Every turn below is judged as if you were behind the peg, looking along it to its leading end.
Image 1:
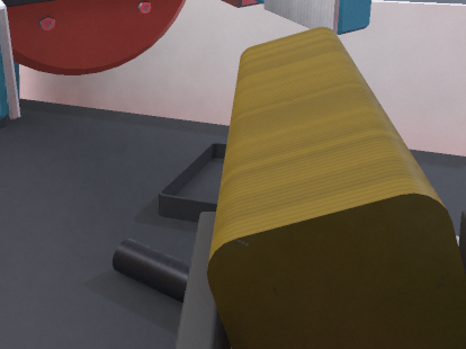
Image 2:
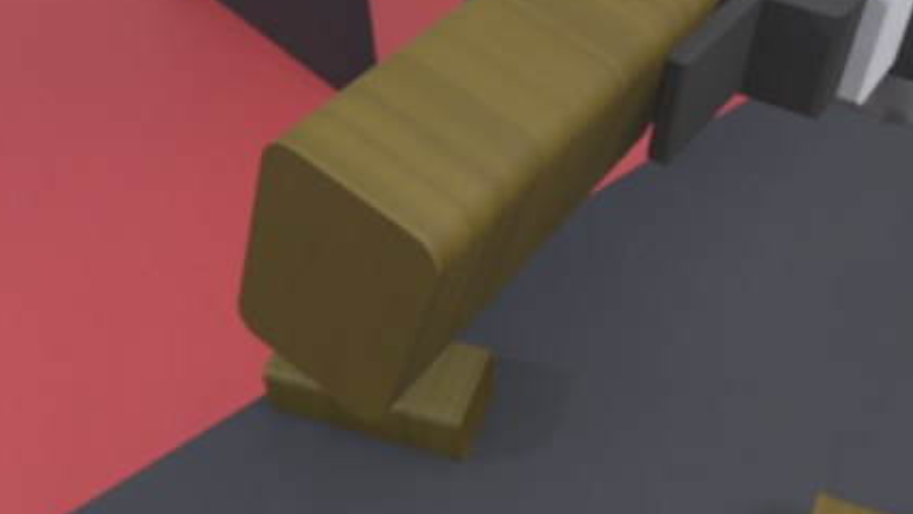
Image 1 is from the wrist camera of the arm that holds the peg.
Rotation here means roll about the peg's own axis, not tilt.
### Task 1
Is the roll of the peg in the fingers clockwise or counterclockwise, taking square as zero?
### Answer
Counterclockwise
